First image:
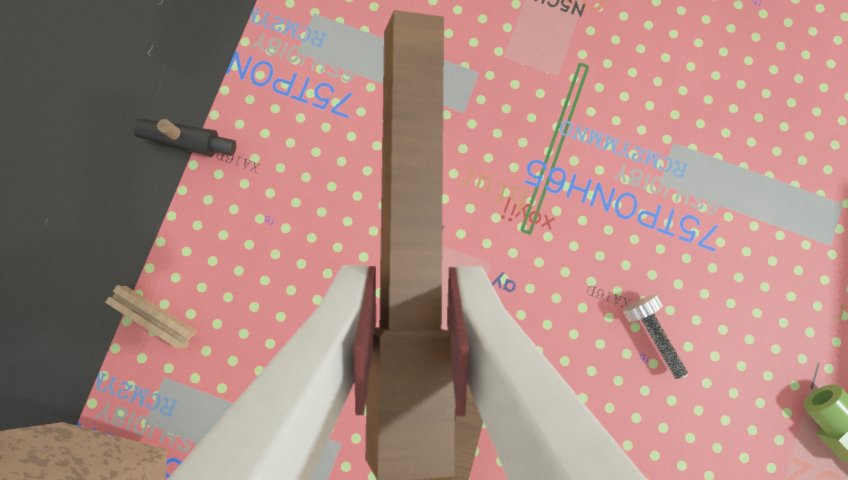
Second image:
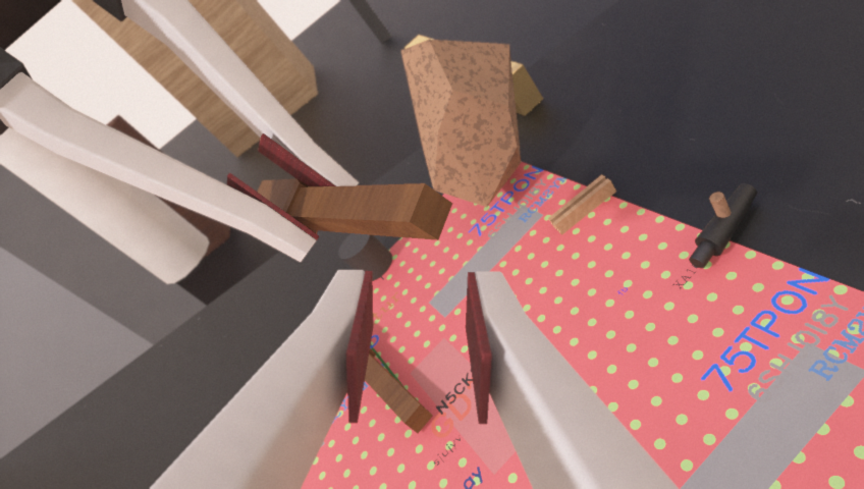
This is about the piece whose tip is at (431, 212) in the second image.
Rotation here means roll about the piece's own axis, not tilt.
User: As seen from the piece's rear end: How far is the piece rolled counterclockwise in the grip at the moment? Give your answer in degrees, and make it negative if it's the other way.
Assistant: -14
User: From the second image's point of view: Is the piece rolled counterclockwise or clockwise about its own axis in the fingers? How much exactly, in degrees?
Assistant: Counterclockwise, 14°
